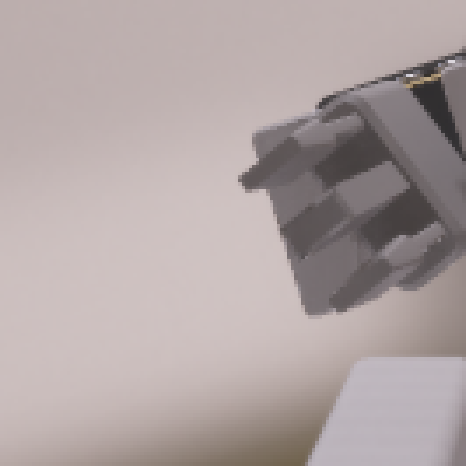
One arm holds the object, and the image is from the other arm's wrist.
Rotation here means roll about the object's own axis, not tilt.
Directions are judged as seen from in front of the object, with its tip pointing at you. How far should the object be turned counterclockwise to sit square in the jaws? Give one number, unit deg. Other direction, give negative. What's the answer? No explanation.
-20
